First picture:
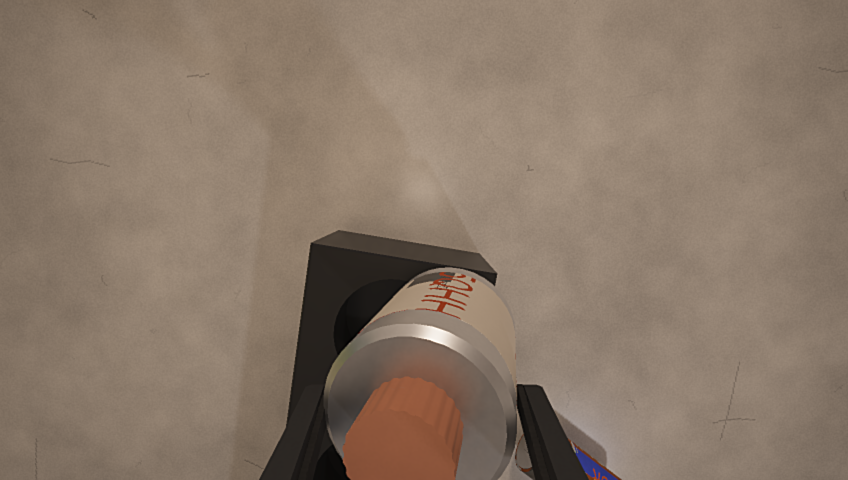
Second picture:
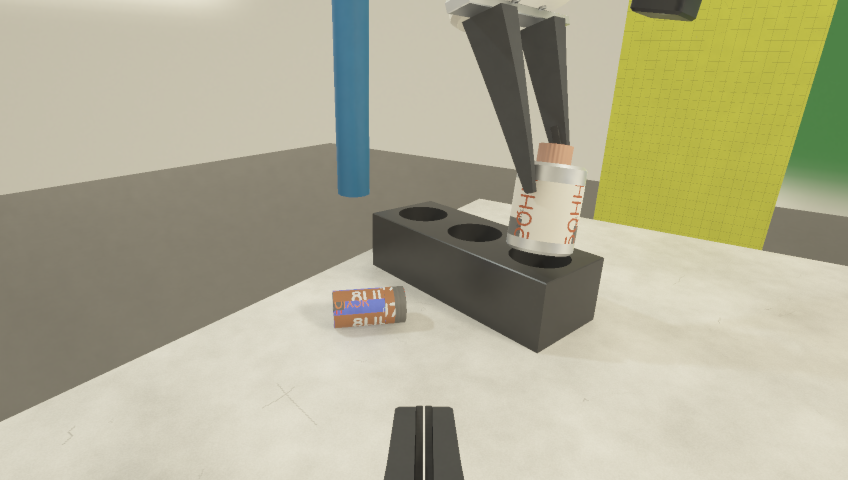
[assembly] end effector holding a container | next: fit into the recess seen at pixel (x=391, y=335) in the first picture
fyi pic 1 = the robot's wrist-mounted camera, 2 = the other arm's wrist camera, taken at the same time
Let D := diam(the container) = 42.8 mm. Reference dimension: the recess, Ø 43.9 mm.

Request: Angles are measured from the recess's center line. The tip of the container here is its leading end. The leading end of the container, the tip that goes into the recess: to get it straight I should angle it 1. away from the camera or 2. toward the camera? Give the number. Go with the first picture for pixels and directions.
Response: 1

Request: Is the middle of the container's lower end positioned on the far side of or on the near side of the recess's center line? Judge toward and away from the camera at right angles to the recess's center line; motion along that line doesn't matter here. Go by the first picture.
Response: Near side

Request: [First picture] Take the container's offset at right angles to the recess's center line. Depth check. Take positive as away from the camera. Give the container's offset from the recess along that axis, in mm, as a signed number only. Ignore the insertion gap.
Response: -8.7

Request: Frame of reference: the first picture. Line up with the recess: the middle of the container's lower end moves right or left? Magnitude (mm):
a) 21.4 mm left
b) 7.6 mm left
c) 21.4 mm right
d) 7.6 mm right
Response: a

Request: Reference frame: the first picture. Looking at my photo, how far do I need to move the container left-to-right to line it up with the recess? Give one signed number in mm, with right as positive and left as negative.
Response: -21.4 mm

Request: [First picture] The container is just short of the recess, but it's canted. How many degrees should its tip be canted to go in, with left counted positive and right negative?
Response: +12°

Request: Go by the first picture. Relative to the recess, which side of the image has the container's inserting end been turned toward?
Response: Right

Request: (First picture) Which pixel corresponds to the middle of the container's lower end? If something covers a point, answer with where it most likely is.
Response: (451, 327)

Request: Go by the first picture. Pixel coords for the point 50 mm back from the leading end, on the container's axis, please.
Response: (418, 409)

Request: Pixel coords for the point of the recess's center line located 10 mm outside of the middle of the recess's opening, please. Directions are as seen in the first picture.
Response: (389, 345)

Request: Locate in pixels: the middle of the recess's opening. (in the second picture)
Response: (539, 255)

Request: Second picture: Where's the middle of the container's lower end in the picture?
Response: (538, 249)

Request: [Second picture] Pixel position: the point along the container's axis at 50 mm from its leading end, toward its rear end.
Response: (551, 172)

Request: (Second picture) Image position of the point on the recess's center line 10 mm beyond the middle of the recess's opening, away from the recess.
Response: (541, 242)

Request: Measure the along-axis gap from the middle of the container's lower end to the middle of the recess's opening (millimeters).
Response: 13.1 mm

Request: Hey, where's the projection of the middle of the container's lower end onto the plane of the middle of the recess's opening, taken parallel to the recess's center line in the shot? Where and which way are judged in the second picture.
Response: (536, 268)

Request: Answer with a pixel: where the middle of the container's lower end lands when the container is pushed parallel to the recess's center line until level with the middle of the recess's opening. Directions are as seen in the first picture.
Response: (448, 315)
